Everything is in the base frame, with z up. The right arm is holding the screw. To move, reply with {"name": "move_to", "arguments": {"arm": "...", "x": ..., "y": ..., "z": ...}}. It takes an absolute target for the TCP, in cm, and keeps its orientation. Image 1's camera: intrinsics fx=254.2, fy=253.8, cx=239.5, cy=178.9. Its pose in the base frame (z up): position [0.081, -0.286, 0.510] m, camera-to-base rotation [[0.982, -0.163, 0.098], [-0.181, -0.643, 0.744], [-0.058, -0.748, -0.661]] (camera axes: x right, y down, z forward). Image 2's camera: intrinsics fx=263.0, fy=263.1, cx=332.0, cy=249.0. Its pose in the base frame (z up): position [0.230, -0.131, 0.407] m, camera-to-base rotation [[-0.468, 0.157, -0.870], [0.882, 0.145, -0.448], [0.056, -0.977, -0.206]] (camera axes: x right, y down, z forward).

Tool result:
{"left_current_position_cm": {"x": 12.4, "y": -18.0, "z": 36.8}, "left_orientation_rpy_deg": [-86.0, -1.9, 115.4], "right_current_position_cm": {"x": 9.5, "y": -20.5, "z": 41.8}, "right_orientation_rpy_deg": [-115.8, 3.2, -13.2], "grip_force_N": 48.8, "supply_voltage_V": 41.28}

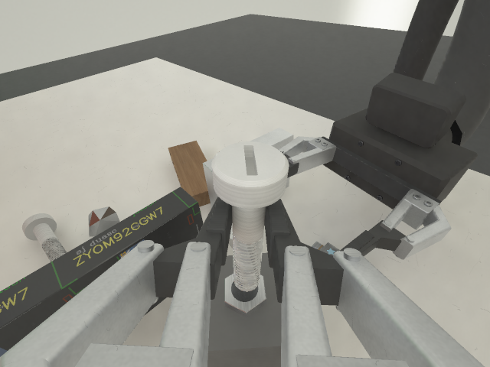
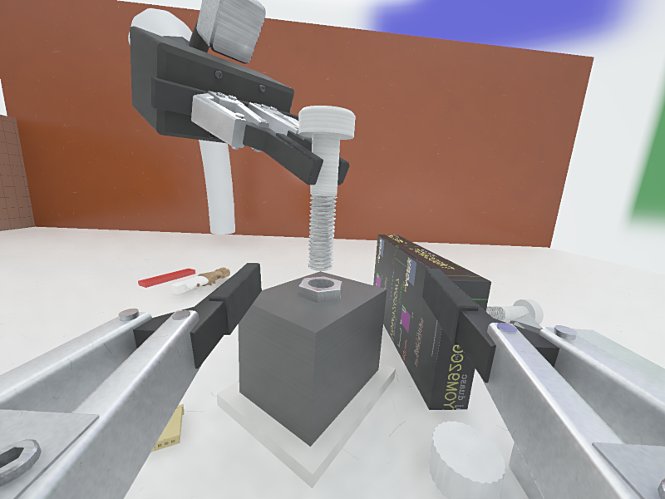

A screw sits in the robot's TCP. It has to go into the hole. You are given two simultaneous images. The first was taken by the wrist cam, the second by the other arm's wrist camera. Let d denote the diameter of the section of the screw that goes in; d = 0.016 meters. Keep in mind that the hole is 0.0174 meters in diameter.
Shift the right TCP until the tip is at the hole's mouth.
{"name": "move_to", "arguments": {"arm": "right", "x": 9.3, "y": -20.5, "z": 40.7}}
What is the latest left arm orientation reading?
[-86.0, -1.9, 115.4]
